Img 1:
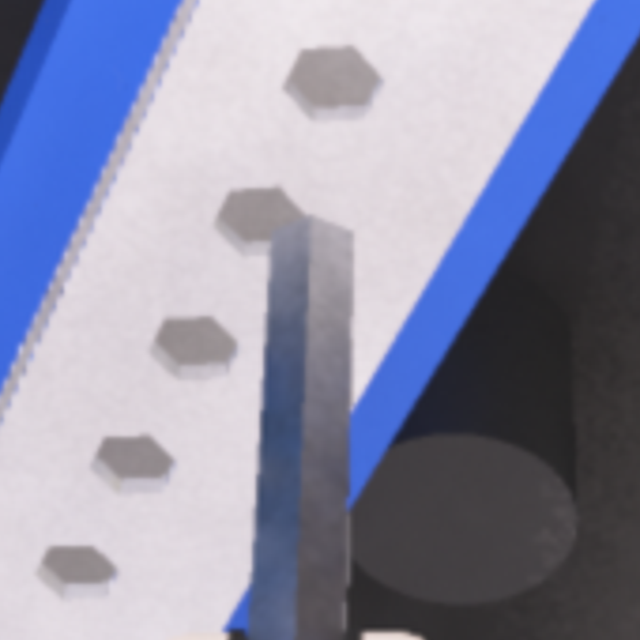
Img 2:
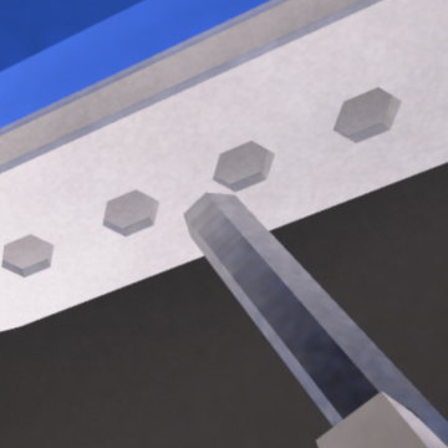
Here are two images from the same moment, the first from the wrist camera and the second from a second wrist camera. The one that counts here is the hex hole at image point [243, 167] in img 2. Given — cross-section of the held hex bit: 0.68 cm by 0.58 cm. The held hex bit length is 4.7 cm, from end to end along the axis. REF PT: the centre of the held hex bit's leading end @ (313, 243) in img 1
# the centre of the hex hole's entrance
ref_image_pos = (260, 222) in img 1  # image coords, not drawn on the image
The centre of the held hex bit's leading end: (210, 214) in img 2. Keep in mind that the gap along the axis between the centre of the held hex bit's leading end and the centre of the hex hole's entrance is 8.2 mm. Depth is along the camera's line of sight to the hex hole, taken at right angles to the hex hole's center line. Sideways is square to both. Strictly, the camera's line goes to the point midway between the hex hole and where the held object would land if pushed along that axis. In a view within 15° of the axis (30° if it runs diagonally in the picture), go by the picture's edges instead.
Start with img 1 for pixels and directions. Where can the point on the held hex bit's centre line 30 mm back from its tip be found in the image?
(299, 590)
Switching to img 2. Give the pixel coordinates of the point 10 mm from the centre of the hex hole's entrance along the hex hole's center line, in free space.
(279, 216)
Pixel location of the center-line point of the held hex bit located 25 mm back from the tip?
(334, 361)
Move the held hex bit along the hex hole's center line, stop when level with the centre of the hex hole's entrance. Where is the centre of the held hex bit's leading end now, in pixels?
(186, 174)
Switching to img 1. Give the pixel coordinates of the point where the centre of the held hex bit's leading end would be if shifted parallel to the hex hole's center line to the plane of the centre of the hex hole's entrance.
(321, 174)
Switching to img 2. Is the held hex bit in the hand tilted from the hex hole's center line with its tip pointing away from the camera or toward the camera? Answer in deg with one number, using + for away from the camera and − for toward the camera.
4
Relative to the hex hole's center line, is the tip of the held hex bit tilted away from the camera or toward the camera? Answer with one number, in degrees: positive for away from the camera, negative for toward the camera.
4
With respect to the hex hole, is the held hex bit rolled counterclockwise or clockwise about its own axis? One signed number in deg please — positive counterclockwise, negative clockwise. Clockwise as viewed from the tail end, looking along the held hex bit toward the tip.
24
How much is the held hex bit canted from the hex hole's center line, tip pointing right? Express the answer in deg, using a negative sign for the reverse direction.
-6
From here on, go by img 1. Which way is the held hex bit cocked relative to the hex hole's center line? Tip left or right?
left
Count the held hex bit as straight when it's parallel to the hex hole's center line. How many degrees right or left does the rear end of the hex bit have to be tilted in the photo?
3° left.
